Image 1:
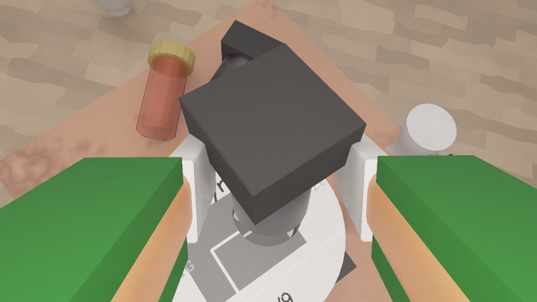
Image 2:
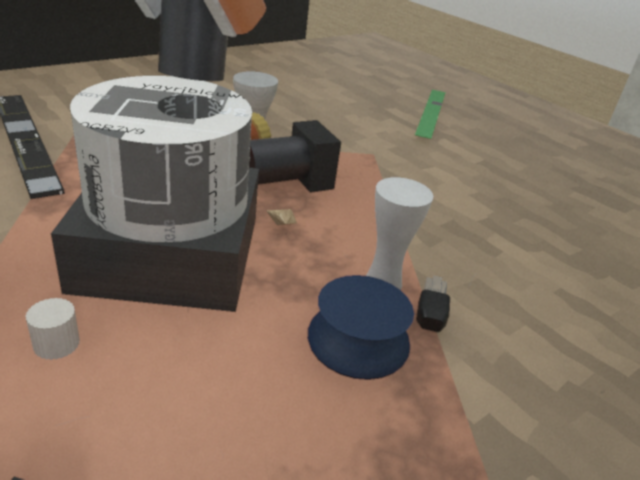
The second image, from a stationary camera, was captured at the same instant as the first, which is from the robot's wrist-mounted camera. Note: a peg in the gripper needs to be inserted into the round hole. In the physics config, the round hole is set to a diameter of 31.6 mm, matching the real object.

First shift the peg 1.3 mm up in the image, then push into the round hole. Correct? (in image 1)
Not yet. That move goes the wrong way. Tilt the peg's top 5° right and 11° down in the image, pivoting on its leading end. Move the peg 1.3 mm down in the image. Then slide it straight in.
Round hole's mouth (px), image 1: (267, 210)
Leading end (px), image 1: (270, 199)
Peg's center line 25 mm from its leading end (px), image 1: (270, 171)
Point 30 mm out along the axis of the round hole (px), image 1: (273, 194)
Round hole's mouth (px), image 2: (189, 106)
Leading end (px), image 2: (191, 74)
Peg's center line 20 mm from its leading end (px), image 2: (194, 31)
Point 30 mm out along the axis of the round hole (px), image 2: (189, 45)
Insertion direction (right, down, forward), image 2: [-0.12, 0.82, 0.56]
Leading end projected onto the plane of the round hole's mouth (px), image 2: (191, 105)
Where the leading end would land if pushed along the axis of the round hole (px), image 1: (267, 207)
